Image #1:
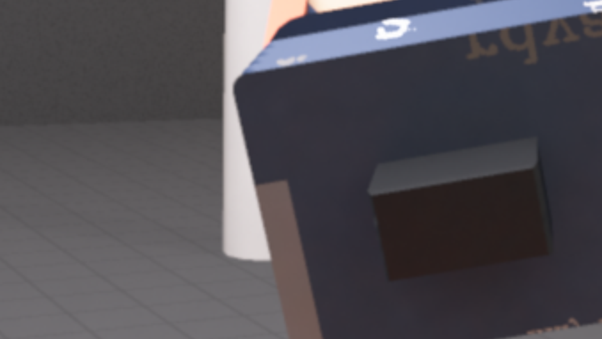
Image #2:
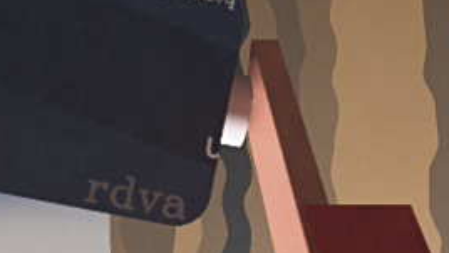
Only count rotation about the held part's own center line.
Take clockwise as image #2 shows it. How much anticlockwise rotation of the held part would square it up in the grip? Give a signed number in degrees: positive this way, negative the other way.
11
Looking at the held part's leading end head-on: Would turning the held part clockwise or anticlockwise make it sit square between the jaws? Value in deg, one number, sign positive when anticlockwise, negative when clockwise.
-11
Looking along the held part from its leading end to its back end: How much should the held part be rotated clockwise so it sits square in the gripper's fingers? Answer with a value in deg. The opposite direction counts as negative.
11
